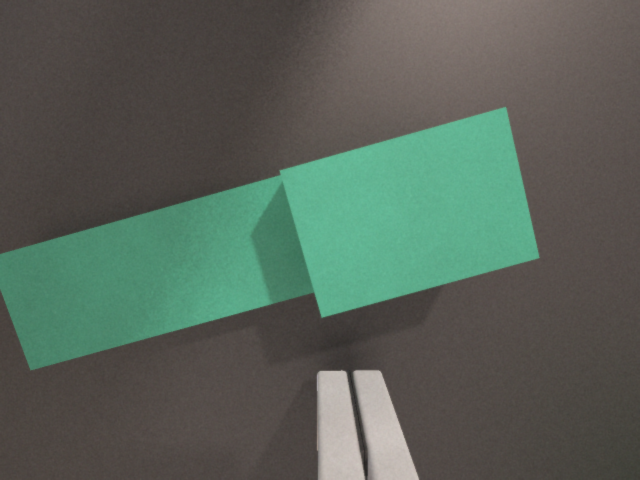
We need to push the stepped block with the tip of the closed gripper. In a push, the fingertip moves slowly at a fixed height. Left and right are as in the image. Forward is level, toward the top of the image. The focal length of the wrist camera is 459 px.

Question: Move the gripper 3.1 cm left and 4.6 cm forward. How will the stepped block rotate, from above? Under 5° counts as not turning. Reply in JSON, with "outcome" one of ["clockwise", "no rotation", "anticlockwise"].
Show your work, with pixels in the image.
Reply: The push goes from (349, 396) to (241, 245).
In the image, it goes mostly up.
The center of mass is at (294, 235).
The push's line passes left of the center of mass.
Pushing up, left of the center of mass, turns it clockwise.
Answer: {"outcome": "clockwise"}

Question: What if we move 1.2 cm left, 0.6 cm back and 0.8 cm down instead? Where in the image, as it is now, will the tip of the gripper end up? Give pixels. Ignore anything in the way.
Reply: (309, 403)

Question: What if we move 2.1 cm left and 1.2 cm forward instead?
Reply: (279, 358)

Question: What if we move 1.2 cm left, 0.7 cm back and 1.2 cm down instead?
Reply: (310, 402)
